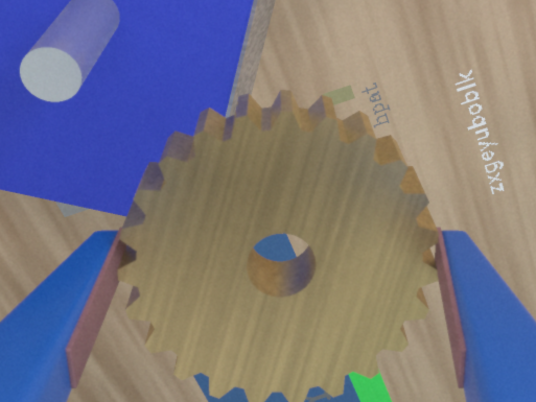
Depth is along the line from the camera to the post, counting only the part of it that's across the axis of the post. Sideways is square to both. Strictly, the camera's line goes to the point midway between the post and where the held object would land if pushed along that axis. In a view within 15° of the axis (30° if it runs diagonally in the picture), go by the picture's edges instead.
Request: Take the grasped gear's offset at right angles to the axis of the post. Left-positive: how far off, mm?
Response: -44 mm

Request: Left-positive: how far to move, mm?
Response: 44 mm

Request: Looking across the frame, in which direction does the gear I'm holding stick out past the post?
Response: To the right.

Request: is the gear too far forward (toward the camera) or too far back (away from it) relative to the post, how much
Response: too far back, 7 mm

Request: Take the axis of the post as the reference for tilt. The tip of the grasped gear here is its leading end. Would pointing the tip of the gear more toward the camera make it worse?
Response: No
